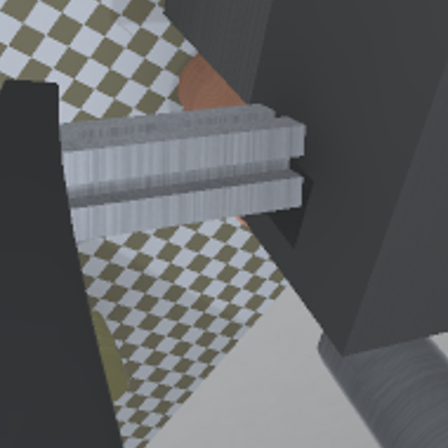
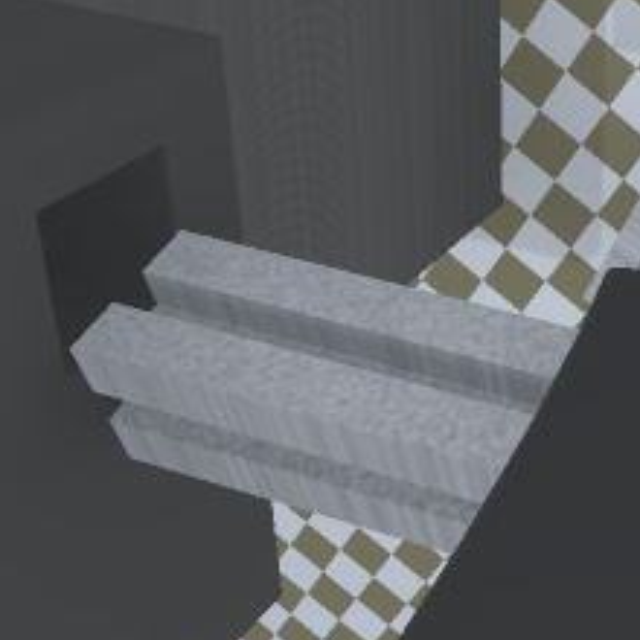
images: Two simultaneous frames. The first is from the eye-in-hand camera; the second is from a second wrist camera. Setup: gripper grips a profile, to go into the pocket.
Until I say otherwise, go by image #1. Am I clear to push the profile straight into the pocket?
Not yet. Twist the profile 17 degrees clockwise, as seen from its back end. Move the profile 6.7 mm toward the bottom of the picture and 5.6 mm away from the viewer. Then push it straight in.
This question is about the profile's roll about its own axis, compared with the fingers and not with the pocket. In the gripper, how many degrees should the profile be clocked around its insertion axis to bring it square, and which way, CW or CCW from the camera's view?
17° CW
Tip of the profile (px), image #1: [279, 152]
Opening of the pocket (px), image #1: [280, 189]
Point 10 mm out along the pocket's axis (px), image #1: [234, 196]
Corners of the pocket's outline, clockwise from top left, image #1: [267, 131], [313, 181], [294, 249], [252, 195]
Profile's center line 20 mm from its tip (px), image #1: [180, 165]
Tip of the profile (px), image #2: [155, 343]
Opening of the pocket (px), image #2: [120, 255]
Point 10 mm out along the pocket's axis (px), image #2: [216, 280]
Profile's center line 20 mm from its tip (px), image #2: [347, 396]
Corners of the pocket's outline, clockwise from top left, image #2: [35, 212], [172, 139], [192, 291], [65, 377]
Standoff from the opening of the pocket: 2.3 mm
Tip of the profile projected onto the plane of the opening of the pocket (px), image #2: [135, 338]
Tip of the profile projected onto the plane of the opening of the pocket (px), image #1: [289, 151]
